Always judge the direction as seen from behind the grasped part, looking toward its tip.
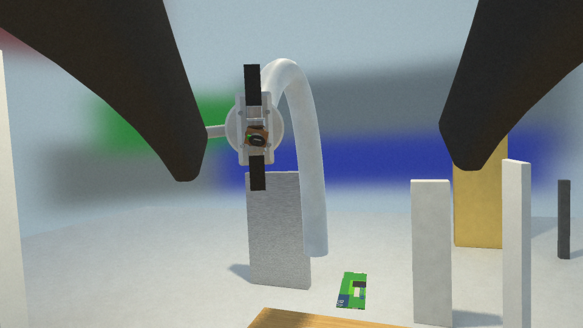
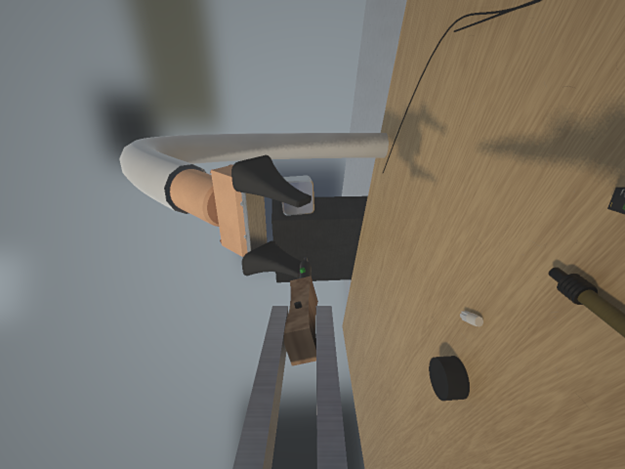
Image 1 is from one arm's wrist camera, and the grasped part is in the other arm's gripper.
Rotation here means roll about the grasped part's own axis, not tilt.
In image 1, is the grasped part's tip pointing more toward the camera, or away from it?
Toward
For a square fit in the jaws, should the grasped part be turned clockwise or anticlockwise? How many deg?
14° clockwise
